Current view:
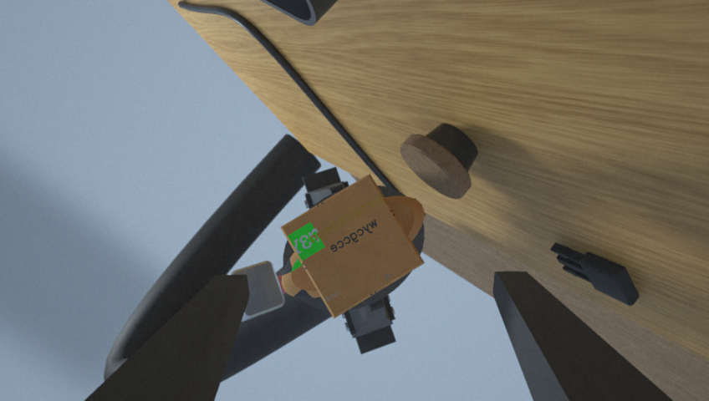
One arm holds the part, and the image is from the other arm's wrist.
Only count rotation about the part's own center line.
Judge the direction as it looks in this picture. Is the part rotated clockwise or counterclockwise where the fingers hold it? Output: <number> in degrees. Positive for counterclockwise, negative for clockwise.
12
